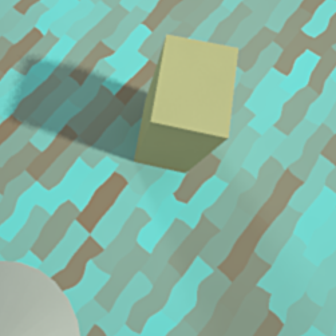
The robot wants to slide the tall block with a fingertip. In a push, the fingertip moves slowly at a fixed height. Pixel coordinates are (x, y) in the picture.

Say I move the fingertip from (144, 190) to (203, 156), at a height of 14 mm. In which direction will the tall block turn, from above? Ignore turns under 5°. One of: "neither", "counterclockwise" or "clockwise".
counterclockwise
